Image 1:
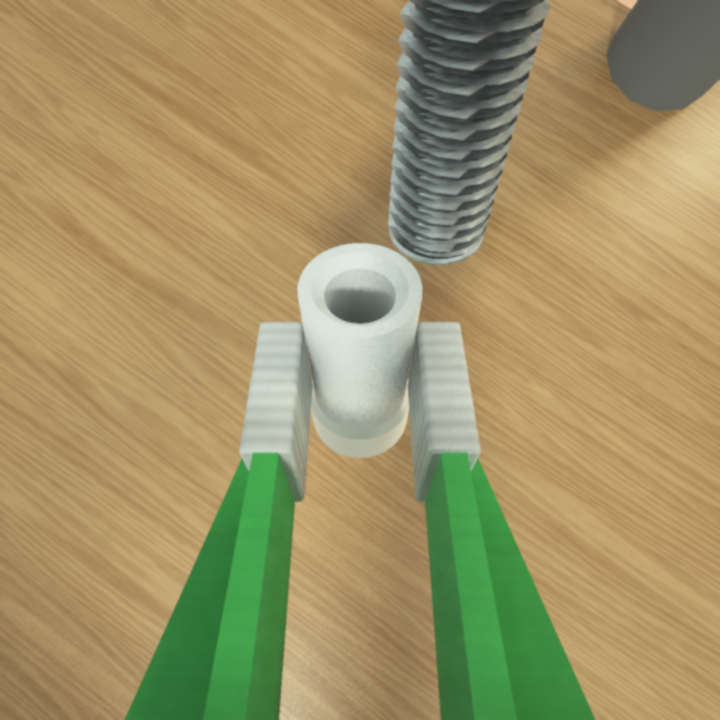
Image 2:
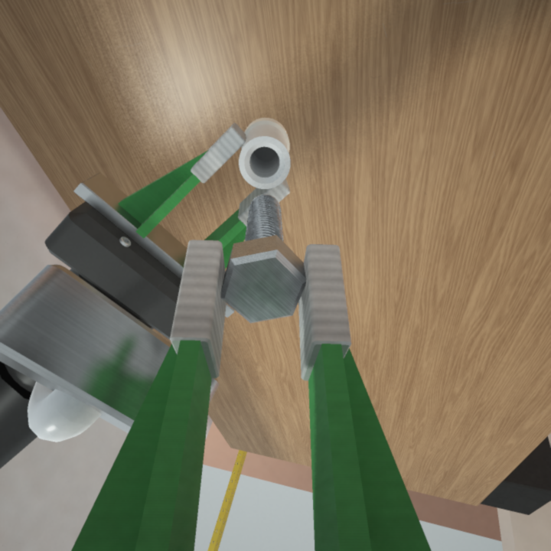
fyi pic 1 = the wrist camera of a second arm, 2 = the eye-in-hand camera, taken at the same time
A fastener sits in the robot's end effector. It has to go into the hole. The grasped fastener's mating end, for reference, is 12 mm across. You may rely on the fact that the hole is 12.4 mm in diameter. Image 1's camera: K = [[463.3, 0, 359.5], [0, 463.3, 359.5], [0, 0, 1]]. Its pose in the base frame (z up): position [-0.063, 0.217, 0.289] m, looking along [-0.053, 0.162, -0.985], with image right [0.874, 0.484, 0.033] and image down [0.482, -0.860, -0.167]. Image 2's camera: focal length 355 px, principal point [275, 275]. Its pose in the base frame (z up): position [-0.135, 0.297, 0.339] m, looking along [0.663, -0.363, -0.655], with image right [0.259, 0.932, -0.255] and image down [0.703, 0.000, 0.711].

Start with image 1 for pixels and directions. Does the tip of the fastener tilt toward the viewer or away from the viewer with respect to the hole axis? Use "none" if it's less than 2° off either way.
none
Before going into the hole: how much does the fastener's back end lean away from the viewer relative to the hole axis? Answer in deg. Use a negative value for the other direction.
0
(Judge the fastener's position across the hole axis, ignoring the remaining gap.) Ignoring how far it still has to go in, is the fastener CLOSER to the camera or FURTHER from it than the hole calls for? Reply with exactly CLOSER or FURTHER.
CLOSER
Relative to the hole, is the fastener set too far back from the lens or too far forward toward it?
Too far forward toward the lens, 7.2 mm.
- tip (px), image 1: [434, 233]
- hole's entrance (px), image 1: [359, 287]
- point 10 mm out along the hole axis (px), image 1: [359, 242]
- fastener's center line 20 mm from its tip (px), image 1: [465, 57]
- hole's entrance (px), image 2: [264, 163]
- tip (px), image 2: [265, 208]
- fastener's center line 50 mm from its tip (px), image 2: [263, 275]
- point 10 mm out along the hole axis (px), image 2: [264, 169]
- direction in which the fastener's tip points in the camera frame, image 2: [-0.02, -0.50, 0.87]
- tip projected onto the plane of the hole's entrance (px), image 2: [265, 193]
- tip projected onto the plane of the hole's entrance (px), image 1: [418, 326]
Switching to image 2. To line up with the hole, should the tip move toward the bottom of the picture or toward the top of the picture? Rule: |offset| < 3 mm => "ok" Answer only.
up
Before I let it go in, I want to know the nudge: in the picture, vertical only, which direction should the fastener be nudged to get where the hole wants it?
Up
